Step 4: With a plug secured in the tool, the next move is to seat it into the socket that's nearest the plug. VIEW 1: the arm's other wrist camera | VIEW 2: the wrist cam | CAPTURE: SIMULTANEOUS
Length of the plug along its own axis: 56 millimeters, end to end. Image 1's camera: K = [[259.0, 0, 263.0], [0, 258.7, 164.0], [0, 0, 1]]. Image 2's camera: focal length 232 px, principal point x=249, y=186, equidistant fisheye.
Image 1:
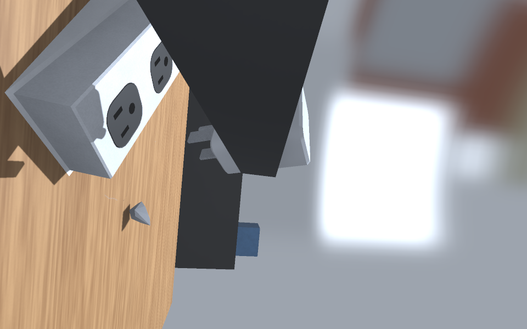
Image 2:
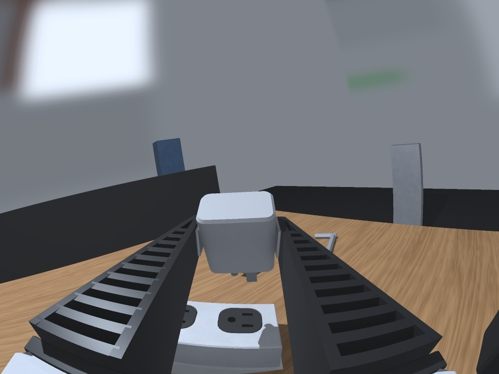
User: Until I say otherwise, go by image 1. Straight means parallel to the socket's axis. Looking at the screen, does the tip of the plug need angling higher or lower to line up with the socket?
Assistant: Higher

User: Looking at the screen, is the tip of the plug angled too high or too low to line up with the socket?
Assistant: Too low

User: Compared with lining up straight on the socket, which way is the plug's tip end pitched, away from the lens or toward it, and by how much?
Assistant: Away from the lens, 17°

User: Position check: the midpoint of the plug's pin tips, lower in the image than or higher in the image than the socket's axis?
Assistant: Lower

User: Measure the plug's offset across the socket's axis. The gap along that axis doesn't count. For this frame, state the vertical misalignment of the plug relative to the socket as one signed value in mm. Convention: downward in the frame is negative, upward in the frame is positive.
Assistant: -3.8 mm
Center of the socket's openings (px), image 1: x=126, y=115
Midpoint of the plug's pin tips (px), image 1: x=197, y=139
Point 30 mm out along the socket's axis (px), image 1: x=184, y=128
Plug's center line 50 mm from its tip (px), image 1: x=292, y=124
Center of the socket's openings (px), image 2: x=240, y=319
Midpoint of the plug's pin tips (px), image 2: x=243, y=273
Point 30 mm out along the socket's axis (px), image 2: x=240, y=285
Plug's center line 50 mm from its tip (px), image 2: x=236, y=214
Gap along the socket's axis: 37.2 mm
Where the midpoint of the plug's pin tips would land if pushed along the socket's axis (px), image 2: x=243, y=316
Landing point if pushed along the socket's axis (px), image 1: x=126, y=123

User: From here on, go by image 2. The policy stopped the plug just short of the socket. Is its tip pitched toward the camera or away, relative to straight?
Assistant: Its tip is pitched away from the camera.

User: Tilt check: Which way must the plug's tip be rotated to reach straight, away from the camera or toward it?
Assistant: The tip must be rotated 26° toward the camera.
